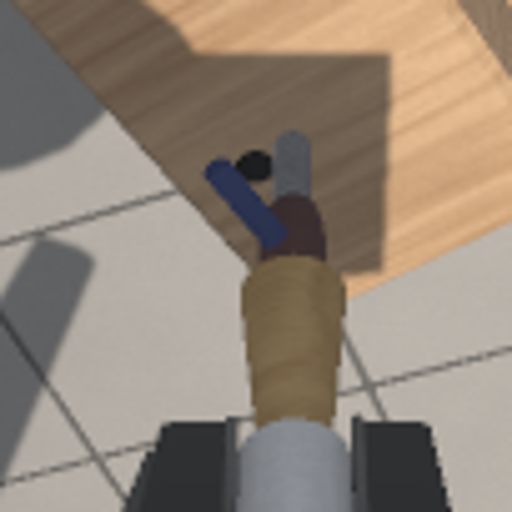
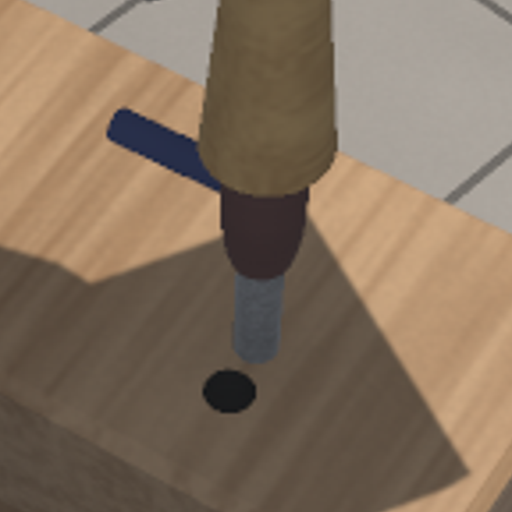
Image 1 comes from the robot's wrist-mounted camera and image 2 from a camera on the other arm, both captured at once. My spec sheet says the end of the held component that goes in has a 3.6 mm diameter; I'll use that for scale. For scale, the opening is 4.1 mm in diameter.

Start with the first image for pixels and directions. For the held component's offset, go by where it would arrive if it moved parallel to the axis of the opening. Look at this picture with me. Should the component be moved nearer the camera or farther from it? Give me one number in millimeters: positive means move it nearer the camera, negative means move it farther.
-3 mm
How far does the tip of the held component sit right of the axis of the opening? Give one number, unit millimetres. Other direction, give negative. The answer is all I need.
4
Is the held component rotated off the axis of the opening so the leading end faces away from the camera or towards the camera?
away
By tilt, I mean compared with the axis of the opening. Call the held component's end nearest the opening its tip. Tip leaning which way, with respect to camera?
Away from the camera.
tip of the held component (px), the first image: (292, 145)
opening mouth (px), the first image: (256, 167)
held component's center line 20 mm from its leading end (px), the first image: (293, 277)
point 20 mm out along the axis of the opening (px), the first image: (253, 304)
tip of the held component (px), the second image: (256, 346)
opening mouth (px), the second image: (229, 391)
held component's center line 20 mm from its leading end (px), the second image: (265, 169)
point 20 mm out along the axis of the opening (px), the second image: (239, 224)
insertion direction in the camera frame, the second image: [0.00, 0.49, 0.87]
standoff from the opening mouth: 0 mm
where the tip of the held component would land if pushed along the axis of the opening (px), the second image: (256, 347)
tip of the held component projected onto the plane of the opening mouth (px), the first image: (292, 144)
